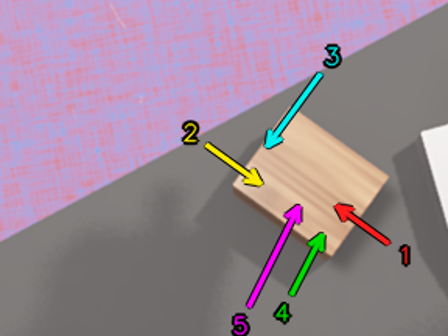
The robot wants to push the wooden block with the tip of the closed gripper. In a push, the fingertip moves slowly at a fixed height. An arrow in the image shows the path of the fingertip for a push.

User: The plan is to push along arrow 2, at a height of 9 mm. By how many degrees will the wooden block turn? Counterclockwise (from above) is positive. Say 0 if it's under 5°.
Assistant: 17
